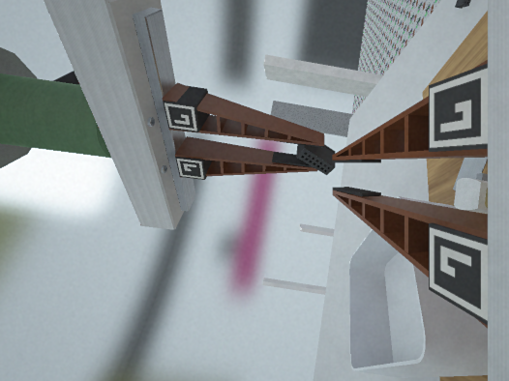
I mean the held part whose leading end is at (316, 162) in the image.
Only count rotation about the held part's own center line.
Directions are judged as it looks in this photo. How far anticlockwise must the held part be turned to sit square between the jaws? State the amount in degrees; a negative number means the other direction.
27.5
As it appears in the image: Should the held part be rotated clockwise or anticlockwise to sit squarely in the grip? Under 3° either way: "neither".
anticlockwise
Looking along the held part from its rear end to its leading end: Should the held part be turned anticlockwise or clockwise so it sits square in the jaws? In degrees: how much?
clockwise, 27.5°
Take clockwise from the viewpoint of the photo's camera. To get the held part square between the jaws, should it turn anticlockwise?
yes
